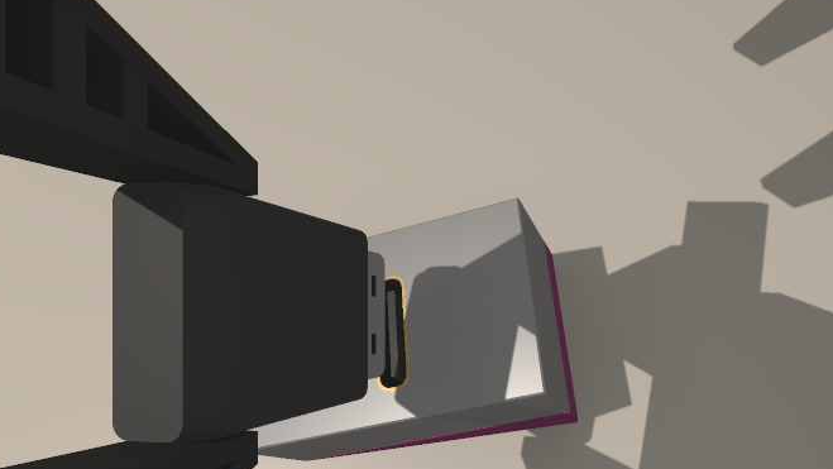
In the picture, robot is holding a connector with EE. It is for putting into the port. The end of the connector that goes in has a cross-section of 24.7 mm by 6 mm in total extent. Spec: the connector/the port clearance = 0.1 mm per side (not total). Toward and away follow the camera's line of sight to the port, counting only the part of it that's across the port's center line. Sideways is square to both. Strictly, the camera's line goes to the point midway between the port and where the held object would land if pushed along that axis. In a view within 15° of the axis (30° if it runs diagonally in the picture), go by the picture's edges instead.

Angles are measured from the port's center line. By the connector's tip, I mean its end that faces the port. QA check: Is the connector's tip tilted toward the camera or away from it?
The tip is tilted 12° away from the camera.
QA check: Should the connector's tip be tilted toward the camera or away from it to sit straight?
The tip should be tilted 12° toward the camera.
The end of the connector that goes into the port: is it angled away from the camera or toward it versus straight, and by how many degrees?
Away from the camera, 12°
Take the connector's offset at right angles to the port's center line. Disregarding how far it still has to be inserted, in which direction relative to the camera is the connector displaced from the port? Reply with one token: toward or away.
toward
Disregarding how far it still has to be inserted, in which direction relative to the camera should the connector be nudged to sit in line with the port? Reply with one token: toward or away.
away
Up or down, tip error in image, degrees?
Up 14°
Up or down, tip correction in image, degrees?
Down 14°
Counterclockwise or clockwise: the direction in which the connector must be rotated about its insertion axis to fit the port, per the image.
counterclockwise
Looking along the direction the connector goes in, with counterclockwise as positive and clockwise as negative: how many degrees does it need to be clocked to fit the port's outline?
12°
